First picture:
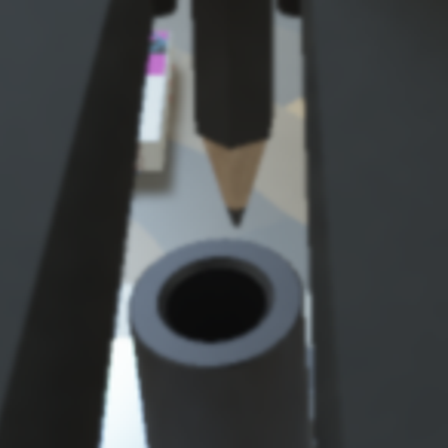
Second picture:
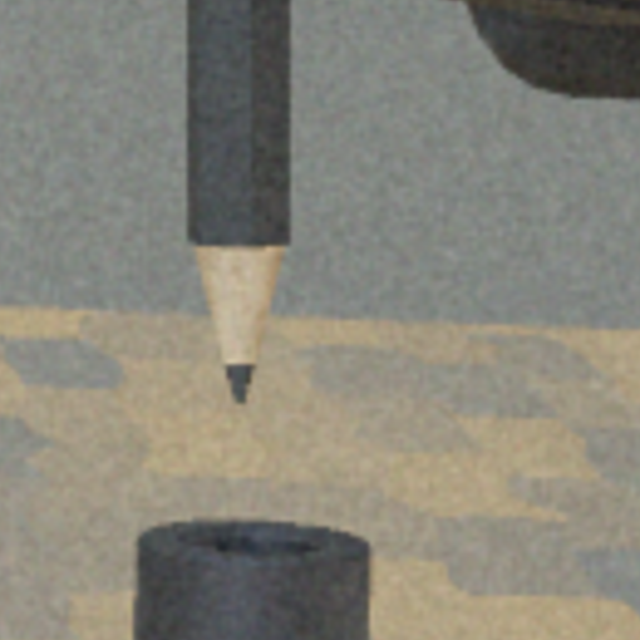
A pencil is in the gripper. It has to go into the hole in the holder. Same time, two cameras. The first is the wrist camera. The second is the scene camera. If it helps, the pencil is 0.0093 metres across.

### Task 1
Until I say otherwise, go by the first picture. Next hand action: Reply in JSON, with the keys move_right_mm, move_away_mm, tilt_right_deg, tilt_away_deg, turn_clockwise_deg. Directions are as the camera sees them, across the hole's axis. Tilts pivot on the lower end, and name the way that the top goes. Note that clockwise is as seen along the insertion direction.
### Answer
{"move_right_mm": -3.1, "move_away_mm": 1.3, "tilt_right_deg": -3, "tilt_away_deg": 0, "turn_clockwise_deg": 0}
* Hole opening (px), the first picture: [215, 298]
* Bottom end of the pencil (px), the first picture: [236, 225]
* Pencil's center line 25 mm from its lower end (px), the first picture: [233, 37]
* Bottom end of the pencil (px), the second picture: [239, 402]
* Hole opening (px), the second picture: [255, 539]
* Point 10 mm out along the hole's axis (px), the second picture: [260, 427]
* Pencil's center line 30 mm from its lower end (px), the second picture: [238, 61]
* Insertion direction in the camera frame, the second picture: [-0.06, 0.98, 0.17]
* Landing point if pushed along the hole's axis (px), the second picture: [233, 532]
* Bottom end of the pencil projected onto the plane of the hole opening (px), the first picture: [243, 303]
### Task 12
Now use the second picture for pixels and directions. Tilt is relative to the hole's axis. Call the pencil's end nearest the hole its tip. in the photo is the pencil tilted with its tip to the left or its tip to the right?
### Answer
right
